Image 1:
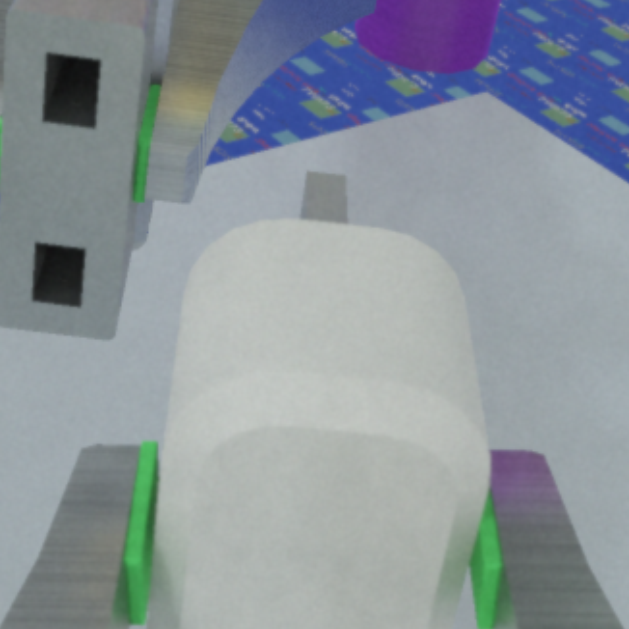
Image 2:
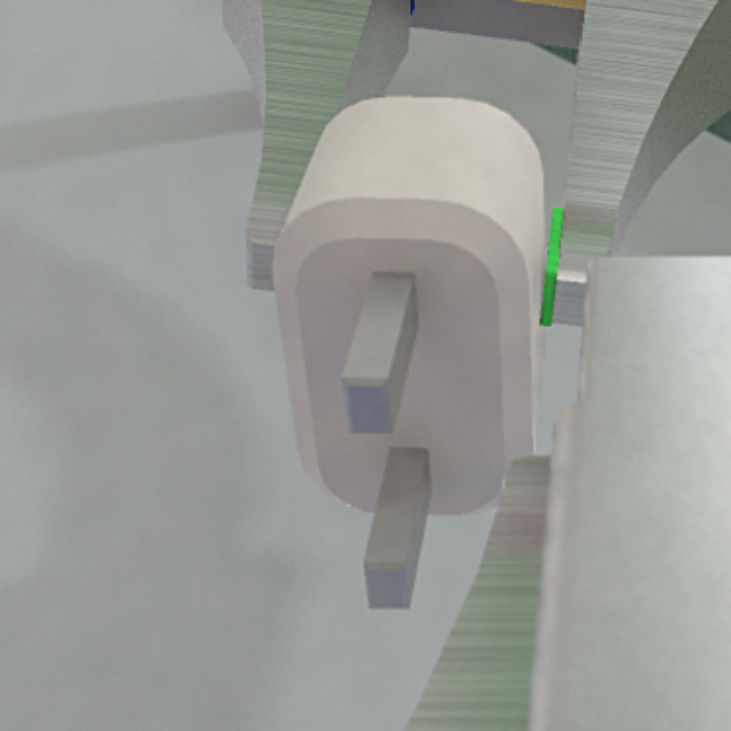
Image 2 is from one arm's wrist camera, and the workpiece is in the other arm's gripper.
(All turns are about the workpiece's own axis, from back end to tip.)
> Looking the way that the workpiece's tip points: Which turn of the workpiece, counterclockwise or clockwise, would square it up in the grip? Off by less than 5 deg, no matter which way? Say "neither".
counterclockwise
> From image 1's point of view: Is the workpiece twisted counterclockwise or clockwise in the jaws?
clockwise
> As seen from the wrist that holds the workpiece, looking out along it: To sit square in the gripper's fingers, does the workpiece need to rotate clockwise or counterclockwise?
counterclockwise
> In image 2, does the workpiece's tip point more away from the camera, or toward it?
toward
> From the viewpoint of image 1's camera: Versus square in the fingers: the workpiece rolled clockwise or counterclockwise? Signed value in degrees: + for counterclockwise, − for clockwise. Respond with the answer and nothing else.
-6.4
